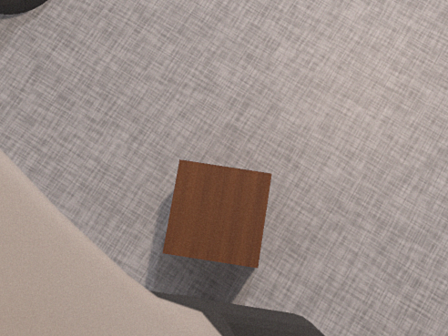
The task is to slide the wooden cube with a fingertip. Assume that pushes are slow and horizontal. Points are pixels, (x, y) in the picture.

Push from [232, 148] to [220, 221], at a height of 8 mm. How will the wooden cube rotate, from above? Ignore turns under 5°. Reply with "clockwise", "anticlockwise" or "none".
none
